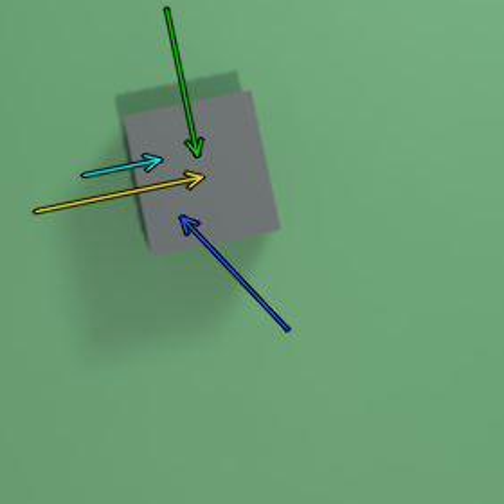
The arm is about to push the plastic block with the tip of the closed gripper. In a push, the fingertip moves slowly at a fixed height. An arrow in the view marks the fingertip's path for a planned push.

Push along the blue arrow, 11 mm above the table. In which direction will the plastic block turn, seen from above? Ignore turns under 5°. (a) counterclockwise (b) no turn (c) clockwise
c
